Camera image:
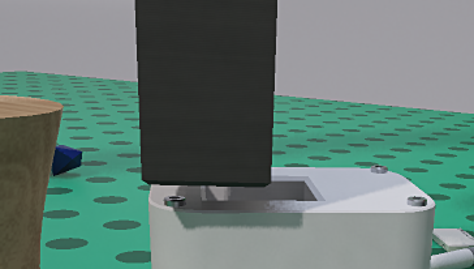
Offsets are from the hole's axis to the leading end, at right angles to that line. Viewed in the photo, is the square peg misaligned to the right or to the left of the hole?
Left
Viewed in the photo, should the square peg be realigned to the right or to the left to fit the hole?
Right
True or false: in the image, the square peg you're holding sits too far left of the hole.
True
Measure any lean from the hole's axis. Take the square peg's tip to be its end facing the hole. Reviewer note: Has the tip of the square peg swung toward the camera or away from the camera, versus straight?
The tip has swung 4° away from the camera.
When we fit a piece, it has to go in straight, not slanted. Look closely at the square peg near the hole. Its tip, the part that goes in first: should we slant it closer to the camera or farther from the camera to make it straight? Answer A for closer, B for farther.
A
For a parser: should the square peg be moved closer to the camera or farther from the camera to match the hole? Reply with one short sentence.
It should be moved farther from the camera.
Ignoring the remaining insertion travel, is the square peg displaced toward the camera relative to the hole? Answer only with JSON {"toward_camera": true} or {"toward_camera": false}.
{"toward_camera": true}
